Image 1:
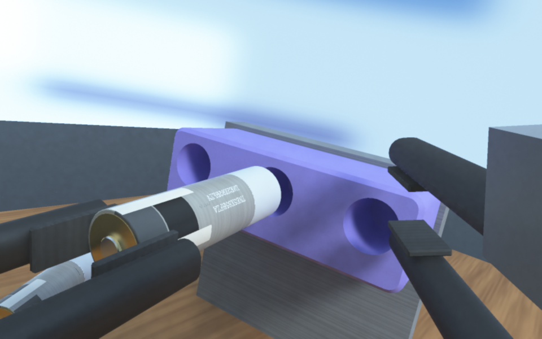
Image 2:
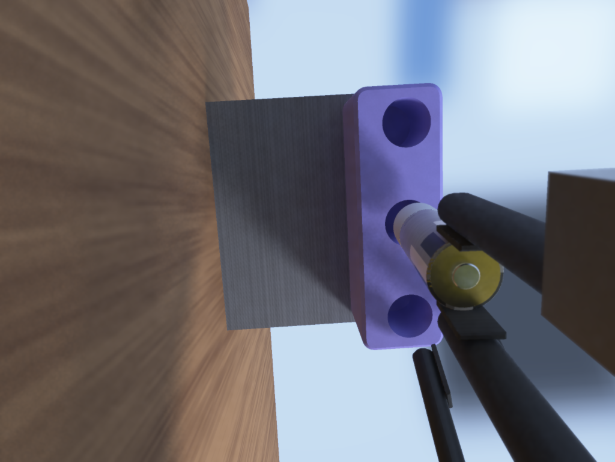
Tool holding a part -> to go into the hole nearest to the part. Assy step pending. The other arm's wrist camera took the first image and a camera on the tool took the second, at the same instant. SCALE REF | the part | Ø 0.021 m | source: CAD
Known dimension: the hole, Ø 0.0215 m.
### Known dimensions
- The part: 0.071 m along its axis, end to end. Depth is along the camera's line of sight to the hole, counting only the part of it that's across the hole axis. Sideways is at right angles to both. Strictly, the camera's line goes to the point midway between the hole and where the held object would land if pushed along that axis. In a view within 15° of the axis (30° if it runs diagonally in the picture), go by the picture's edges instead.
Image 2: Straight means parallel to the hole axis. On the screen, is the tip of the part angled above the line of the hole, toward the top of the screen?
Yes
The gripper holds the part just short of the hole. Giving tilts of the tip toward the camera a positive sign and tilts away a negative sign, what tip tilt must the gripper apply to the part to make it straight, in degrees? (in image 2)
+4°
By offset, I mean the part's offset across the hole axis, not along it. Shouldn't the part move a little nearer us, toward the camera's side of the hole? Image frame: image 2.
Yes
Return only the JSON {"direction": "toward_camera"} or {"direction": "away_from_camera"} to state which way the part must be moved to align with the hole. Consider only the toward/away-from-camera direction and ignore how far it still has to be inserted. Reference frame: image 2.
{"direction": "toward_camera"}
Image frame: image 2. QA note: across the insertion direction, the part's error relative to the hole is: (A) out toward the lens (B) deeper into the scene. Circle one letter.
B
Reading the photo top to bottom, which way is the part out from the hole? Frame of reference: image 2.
Toward the top
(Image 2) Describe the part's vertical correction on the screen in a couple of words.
Move it down
